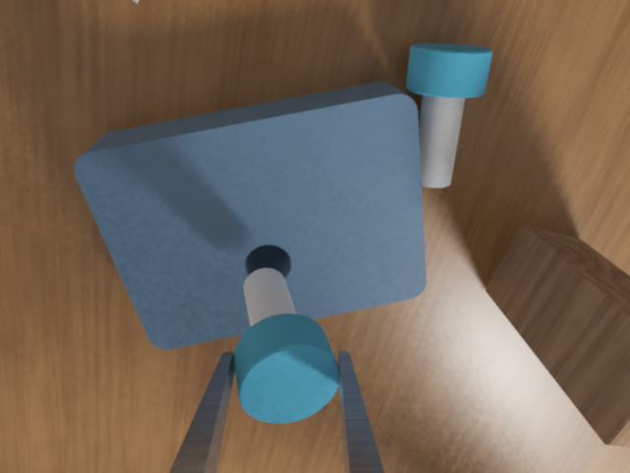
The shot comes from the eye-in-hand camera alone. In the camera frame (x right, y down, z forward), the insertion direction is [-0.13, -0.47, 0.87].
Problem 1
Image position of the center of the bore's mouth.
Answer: (268, 265)
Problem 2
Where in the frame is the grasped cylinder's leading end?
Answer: (264, 286)
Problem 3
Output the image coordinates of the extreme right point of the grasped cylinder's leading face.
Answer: (285, 283)
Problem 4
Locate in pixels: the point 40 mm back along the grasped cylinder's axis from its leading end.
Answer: (287, 374)
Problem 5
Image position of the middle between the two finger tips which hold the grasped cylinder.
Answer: (286, 358)
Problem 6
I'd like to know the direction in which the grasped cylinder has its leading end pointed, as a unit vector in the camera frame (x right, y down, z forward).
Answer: [-0.25, -0.45, 0.86]
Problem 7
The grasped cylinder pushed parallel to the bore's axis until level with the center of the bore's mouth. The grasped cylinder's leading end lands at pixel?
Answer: (263, 265)
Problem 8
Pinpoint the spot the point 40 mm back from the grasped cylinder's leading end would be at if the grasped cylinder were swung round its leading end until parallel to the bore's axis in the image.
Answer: (267, 377)
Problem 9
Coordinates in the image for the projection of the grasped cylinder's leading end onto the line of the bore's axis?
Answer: (269, 285)
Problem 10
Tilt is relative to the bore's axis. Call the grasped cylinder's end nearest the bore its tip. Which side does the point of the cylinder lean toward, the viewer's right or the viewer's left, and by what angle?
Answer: The viewer's left, 7.0°
